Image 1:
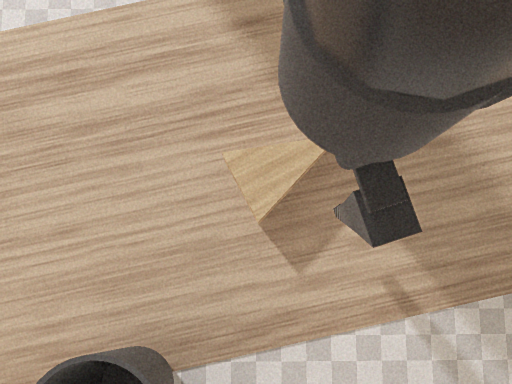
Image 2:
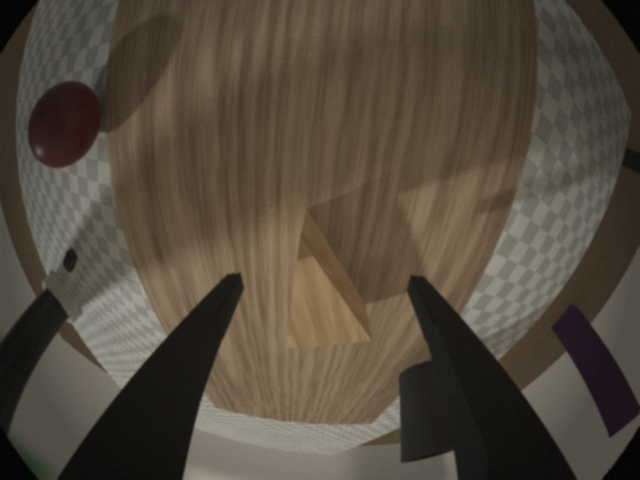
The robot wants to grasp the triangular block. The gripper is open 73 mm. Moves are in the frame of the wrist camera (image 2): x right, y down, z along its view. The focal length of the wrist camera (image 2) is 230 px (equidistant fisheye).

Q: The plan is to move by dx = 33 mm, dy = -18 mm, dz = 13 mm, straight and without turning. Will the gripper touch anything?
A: Yes

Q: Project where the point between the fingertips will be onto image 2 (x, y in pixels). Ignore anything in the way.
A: (391, 241)
